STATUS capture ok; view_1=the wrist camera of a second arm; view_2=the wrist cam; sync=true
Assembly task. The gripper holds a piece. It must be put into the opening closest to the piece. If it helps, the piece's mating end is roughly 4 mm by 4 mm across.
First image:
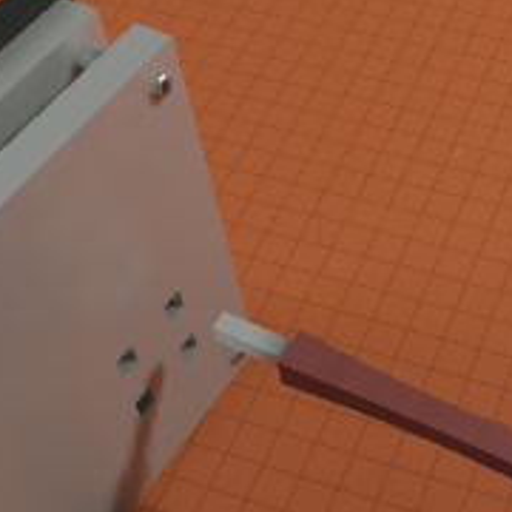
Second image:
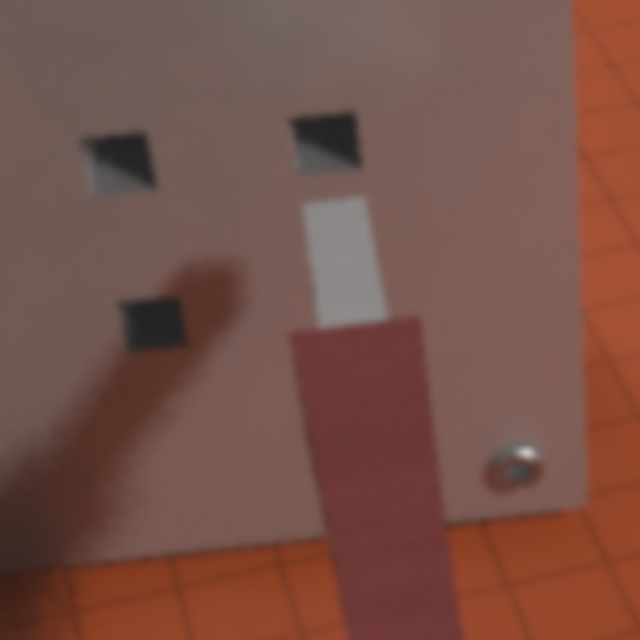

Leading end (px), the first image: (219, 325)
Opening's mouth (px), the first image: (174, 306)
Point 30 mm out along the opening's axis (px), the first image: (310, 369)
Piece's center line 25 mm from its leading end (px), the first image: (339, 378)
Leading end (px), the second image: (336, 224)
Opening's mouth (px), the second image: (326, 144)
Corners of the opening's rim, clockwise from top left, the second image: (288, 117), (355, 111), (362, 169), (297, 176)
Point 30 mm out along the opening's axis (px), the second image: (350, 414)
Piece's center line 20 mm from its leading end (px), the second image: (369, 424)
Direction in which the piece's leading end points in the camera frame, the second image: [-0.17, -0.72, 0.68]
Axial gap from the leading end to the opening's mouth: 10.2 mm
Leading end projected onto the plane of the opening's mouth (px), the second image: (329, 142)
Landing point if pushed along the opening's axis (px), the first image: (174, 305)
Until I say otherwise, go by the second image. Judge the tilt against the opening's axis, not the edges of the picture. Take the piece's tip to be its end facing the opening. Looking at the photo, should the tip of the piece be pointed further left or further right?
It should be pointed further right.
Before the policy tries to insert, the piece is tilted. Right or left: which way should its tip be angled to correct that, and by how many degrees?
Right, 2 degrees
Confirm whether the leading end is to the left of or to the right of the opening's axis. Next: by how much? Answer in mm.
0.2 mm right
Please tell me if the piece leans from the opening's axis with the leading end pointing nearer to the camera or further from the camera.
Nearer
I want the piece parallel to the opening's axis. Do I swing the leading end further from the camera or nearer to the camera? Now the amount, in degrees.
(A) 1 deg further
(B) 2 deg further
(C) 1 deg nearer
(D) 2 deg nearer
B
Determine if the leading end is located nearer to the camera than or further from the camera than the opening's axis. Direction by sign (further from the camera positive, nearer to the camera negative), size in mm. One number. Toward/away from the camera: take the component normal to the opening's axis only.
-0.1
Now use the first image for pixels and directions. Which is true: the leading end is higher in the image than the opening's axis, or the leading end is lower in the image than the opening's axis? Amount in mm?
0.2 mm higher
